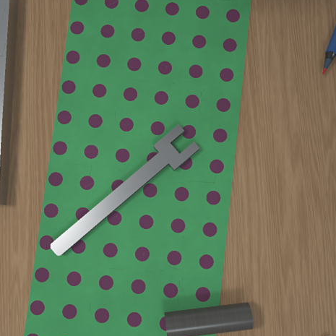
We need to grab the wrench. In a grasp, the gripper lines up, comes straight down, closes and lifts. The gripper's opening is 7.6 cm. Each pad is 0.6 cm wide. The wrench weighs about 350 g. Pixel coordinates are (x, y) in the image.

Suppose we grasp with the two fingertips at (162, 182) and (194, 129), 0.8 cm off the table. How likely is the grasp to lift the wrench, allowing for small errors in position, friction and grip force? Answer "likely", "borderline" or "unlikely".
borderline
